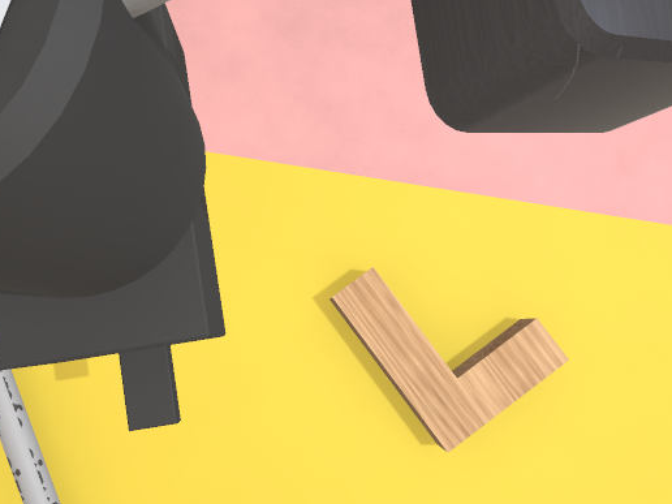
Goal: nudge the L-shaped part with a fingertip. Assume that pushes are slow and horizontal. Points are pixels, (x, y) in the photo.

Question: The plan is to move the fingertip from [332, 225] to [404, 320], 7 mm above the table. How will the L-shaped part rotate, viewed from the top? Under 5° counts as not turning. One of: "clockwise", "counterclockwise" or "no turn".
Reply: no turn
